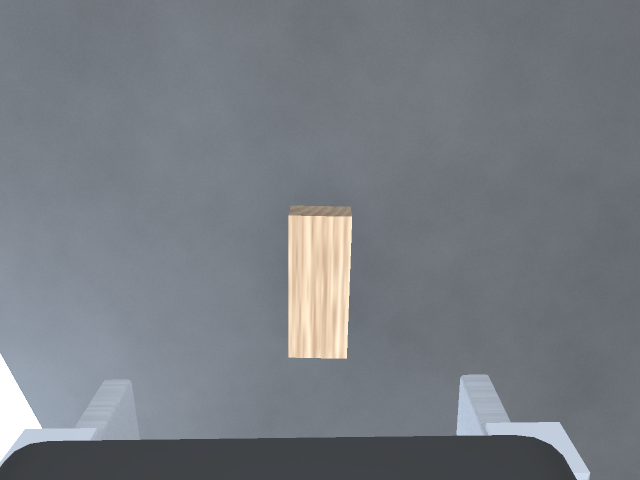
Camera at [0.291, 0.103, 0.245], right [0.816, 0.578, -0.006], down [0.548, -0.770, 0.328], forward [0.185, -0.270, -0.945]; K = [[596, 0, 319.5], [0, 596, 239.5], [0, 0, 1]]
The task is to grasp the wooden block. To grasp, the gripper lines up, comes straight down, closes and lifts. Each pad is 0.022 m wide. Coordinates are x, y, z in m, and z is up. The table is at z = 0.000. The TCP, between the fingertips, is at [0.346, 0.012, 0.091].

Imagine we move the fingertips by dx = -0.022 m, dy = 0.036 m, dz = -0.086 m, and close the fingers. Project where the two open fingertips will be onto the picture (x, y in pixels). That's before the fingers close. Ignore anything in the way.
[194, 198] and [427, 194]

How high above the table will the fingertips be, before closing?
0.004 m

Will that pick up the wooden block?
Yes

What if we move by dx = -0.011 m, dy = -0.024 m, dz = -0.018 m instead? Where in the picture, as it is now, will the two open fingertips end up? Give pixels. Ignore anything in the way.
[89, 408] and [375, 405]

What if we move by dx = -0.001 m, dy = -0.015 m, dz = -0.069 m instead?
[166, 333] and [398, 329]

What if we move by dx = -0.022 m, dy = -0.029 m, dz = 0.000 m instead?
[28, 437] and [341, 433]

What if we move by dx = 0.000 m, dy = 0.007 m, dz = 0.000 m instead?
[148, 392] and [471, 388]

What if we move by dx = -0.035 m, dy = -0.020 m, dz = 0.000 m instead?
[4, 395] and [325, 391]

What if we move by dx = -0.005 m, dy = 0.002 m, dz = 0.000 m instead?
[126, 395] and [448, 391]
